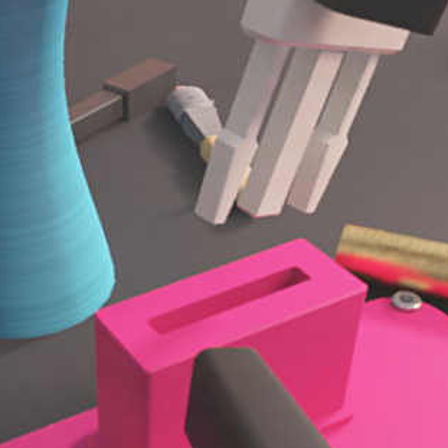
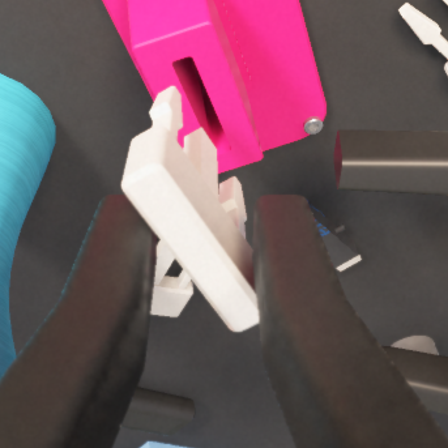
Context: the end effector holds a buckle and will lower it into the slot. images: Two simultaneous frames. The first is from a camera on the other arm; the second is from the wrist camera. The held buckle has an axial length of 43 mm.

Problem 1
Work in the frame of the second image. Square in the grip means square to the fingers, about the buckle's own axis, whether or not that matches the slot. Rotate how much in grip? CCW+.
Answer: -32°

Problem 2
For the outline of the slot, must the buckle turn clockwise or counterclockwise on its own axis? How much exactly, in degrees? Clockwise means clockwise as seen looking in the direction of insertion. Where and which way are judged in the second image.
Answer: Clockwise, 12°

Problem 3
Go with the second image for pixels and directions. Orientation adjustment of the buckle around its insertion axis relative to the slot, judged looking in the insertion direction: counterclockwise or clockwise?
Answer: clockwise

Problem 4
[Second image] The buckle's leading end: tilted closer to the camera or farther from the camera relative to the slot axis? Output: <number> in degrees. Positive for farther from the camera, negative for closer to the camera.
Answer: 20

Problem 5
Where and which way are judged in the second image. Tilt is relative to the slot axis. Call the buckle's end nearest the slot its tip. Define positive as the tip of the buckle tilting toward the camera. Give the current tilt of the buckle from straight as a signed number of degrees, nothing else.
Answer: -20

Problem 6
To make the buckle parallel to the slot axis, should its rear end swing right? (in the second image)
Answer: Yes

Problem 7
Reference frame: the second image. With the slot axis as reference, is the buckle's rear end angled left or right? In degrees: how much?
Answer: Left, 4°

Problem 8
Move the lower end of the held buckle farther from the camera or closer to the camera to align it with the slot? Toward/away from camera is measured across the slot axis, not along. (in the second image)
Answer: Farther

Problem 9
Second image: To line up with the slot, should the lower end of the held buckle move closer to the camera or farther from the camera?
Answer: Farther

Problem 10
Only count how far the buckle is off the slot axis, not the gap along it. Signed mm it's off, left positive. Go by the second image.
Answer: 2 mm

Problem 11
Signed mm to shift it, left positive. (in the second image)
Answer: -2 mm
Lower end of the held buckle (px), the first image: (256, 211)
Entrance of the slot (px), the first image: (230, 299)
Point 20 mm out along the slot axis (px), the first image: (238, 196)
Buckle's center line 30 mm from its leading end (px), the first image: (331, 23)
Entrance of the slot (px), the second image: (203, 109)
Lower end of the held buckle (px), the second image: (200, 142)
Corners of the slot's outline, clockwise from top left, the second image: (170, 62), (191, 55), (232, 150), (213, 156)
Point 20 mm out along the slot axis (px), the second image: (215, 171)
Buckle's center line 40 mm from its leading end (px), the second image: (198, 245)
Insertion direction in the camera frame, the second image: [-0.19, -0.71, 0.68]
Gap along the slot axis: 15 mm
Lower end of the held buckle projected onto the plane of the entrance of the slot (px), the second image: (192, 96)
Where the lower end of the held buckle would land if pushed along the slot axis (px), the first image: (249, 287)
